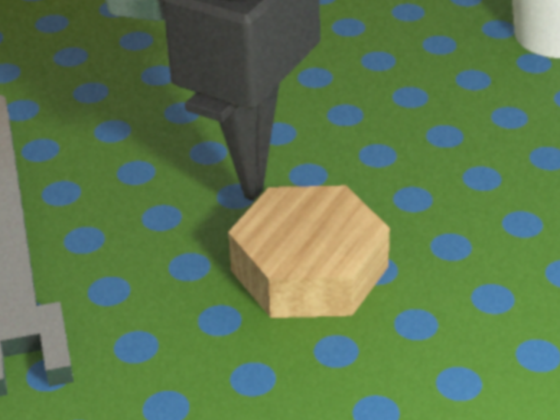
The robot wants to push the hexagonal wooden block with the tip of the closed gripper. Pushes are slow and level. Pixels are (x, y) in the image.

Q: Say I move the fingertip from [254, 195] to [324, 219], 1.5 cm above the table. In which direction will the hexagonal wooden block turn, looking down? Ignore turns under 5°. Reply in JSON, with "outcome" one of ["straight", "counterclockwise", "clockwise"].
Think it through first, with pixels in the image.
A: In the image, it goes mostly right.
The center of mass is at [309, 249].
The push's line passes above the center of mass.
Pushing right, above the center of mass, turns it clockwise.
Answer: {"outcome": "clockwise"}
